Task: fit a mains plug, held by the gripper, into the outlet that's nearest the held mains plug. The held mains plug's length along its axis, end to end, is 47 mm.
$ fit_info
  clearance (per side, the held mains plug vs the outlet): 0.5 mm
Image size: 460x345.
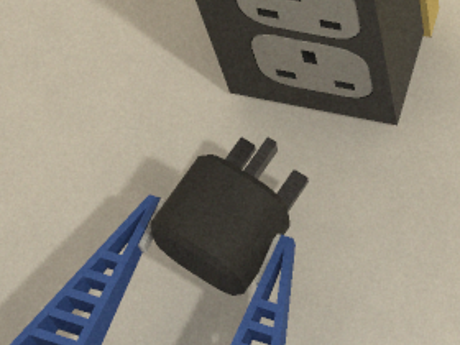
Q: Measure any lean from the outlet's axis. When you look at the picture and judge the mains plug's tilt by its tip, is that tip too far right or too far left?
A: The tip is too far right.
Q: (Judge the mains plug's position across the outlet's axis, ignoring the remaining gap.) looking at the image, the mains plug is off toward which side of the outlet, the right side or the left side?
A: the left side
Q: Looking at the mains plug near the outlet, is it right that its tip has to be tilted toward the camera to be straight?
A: No
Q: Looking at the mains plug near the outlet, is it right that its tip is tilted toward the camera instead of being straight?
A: Yes
